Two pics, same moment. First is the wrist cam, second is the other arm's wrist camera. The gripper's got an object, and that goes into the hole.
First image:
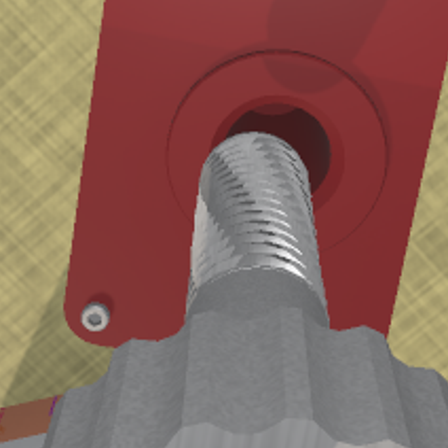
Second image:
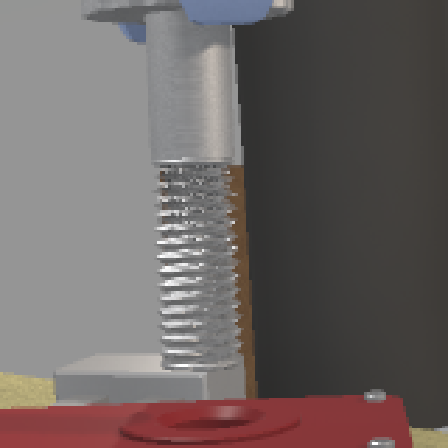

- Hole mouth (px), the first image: [277, 160]
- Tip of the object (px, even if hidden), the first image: [253, 180]
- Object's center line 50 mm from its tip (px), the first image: [257, 401]
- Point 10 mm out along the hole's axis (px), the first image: [278, 186]
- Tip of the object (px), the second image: [201, 365]
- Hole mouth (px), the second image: [210, 417]
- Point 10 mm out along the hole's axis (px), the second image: [207, 366]
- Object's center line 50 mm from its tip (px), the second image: [190, 96]
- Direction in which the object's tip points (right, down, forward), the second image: [0.03, 0.99, 0.13]
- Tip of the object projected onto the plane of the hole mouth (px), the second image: [204, 421]
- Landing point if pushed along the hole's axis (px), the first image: [253, 152]

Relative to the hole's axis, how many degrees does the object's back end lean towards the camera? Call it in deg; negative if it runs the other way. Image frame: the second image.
-0.7

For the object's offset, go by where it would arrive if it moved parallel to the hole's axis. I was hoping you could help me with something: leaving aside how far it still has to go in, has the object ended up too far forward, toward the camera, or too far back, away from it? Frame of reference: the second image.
forward

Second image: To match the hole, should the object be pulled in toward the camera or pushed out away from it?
Pushed out

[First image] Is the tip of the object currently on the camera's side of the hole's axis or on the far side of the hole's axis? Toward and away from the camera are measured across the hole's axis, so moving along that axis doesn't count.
Camera's side

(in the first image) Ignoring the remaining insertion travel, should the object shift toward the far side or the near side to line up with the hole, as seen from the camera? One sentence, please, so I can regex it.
It should shift toward the far side.
